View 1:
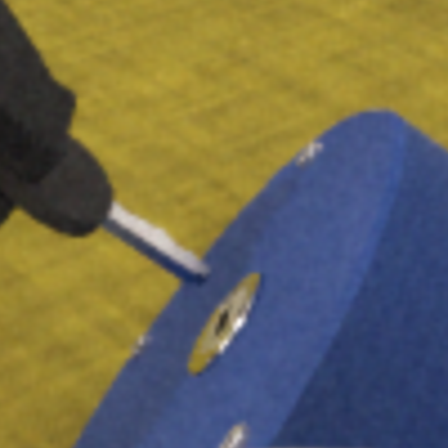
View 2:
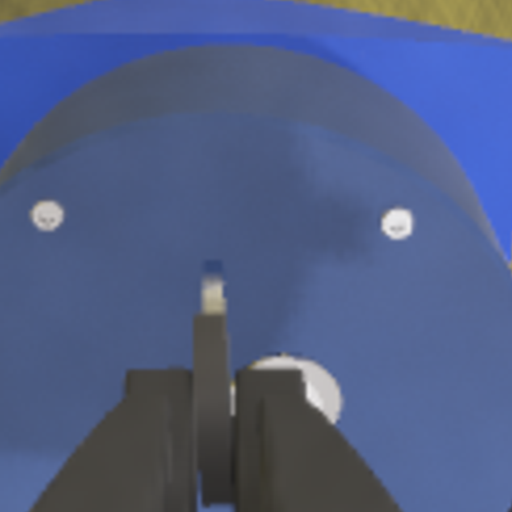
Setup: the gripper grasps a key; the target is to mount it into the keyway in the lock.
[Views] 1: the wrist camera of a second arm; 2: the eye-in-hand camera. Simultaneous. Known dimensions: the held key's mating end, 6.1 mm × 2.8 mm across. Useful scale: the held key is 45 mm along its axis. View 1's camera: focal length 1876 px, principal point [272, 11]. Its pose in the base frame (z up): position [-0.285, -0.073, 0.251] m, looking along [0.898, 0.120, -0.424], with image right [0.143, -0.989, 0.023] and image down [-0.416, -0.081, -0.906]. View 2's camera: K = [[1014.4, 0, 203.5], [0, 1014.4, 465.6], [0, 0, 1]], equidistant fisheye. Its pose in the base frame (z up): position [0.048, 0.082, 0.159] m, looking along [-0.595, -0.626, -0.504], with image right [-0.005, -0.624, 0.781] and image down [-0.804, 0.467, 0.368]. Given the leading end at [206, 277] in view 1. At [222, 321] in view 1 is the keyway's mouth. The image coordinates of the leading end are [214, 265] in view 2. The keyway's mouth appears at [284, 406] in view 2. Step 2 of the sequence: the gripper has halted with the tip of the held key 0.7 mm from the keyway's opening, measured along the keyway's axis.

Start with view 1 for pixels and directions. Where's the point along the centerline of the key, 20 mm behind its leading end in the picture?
[113, 215]
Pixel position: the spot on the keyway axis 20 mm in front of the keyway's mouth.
[119, 249]
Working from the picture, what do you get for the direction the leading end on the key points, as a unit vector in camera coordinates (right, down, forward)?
[0.77, 0.56, 0.29]
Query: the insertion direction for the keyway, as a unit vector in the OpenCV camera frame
[0.80, 0.58, 0.14]
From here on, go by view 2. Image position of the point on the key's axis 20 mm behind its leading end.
[214, 346]
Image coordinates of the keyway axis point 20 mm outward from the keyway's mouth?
[283, 481]
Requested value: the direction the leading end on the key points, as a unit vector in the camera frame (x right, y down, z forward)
[0.01, -0.70, 0.72]
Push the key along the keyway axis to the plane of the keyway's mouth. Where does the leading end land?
[214, 263]
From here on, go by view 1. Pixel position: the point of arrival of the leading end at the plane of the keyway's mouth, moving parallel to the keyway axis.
[209, 279]
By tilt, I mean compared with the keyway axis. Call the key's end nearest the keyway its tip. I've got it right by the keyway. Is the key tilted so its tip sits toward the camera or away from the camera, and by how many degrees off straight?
Tip away from the camera, 8°
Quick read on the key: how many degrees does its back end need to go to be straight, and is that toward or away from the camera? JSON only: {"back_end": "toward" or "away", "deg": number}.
{"back_end": "away", "deg": 8}
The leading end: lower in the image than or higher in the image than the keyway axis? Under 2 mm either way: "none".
higher
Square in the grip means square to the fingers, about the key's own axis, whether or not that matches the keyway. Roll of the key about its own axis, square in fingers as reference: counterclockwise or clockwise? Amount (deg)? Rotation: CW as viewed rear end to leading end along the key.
Can't tell exactly from this view: somewhere between 6° clockwise and 24° counterclockwise. I'd look again from closer, or from another side.
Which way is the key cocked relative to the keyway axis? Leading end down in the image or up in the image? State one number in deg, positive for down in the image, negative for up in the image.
-1
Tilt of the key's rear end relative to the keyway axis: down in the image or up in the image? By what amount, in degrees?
down, 1°
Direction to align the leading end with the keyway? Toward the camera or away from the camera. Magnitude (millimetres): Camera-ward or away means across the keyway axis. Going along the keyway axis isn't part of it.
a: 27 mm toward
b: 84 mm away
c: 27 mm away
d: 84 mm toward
a
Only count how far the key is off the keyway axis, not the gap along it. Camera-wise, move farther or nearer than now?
Nearer
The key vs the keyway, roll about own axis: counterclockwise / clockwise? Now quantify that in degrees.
Can't tell exactly from this view: somewhere between 11° clockwise and 19° counterclockwise. I'd look again from closer, or from another side.
